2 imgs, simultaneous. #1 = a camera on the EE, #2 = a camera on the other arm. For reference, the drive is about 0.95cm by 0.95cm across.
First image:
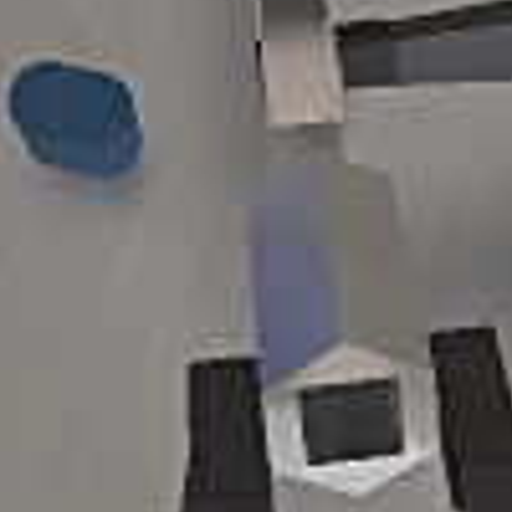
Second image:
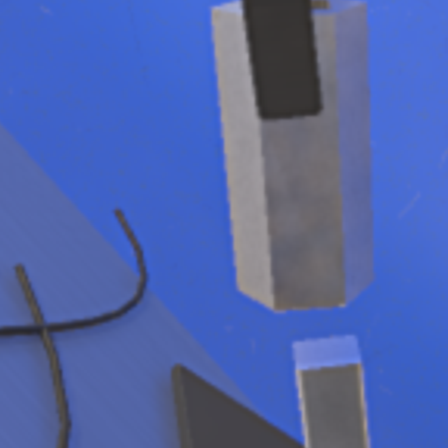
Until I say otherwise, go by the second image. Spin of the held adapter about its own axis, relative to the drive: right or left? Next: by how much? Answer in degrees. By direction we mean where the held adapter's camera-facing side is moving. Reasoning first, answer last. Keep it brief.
Across its leading end, its midline runs from [242, 291] to [370, 282]
Matched to the drive, that would run from [242, 291] to [370, 282]
So it's rolled about 0°
Answer: 0°
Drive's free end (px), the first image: [313, 156]
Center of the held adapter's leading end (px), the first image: [321, 218]
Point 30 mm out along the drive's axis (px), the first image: [336, 313]
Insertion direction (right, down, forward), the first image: [-0.13, -0.57, 0.81]
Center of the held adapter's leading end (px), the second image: [306, 287]
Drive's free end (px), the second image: [326, 352]
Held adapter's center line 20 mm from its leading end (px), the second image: [297, 142]
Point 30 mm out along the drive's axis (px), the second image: [303, 144]
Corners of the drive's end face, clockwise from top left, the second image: [292, 342], [355, 334], [362, 362], [295, 370]
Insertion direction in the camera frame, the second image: [0.07, 0.86, 0.51]
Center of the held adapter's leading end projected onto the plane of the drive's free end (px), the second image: [314, 353]
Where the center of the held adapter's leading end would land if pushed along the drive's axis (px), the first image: [314, 168]
